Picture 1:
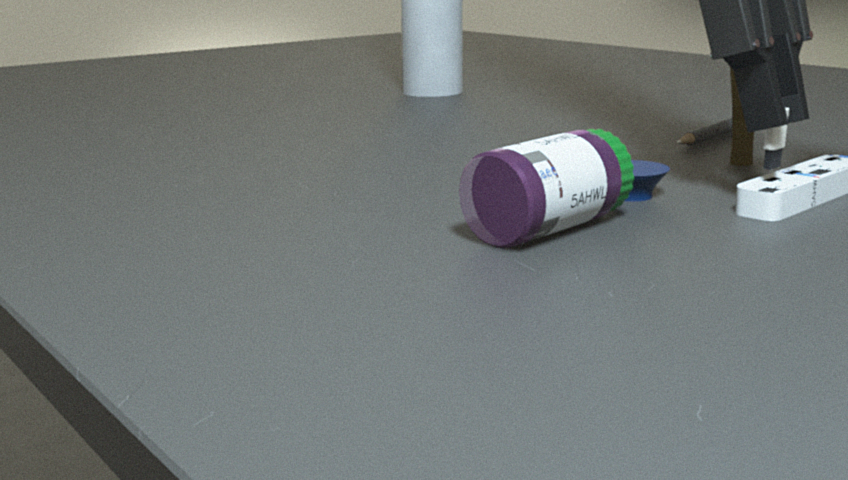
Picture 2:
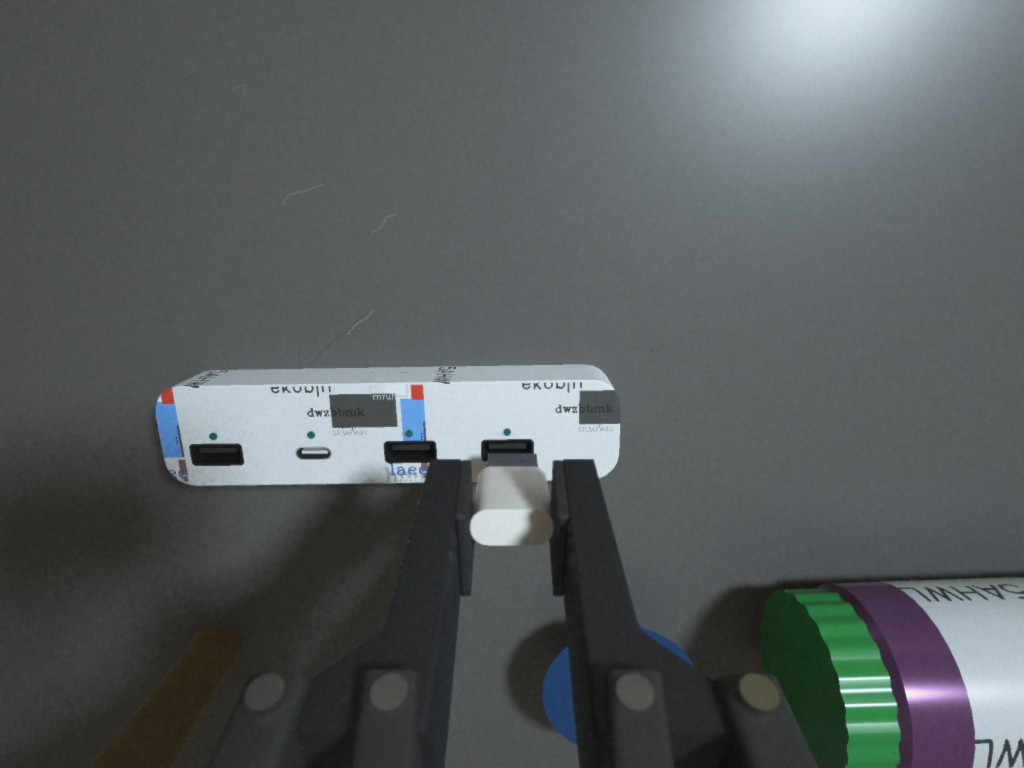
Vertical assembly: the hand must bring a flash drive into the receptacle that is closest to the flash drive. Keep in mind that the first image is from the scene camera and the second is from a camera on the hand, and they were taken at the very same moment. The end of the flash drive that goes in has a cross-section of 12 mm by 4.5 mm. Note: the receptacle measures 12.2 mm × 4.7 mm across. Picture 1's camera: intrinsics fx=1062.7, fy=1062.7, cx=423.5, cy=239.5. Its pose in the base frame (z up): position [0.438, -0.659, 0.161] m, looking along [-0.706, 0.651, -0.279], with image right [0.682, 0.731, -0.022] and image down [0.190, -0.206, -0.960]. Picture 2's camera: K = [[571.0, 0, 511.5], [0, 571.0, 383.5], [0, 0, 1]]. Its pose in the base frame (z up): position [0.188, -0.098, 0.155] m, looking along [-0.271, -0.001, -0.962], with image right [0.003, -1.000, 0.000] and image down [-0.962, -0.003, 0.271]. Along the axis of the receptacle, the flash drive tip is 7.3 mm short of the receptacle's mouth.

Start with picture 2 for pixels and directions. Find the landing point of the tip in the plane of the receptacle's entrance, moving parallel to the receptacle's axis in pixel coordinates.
(512, 450)

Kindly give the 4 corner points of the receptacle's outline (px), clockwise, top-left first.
(483, 442), (531, 441), (531, 458), (484, 459)

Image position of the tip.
(512, 461)

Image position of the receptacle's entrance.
(507, 450)

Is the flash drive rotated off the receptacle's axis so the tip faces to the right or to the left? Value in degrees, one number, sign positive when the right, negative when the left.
0

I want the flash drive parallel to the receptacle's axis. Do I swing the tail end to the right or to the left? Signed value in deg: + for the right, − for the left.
0

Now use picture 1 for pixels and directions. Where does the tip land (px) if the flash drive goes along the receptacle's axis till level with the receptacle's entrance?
(770, 179)

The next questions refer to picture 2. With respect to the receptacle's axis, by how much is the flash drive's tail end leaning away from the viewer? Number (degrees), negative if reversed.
-2

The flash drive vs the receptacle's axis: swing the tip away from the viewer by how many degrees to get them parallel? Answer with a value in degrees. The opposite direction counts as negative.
-2

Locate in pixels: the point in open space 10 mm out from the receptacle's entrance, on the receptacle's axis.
(507, 466)

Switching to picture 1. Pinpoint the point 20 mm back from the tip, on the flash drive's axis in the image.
(775, 134)

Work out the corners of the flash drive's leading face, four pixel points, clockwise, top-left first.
(763, 168), (773, 165), (780, 166), (770, 170)

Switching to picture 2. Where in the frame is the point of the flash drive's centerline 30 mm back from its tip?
(511, 516)

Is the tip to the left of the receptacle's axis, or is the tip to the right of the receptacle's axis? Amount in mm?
Right, 1 mm

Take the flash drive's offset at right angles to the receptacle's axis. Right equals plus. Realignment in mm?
-1 mm

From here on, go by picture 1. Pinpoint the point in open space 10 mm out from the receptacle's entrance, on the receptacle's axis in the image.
(773, 162)

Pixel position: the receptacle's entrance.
(771, 179)

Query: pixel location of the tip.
(771, 167)

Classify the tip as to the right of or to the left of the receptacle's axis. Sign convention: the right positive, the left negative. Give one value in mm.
-1

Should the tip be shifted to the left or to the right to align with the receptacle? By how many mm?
Right, 1 mm
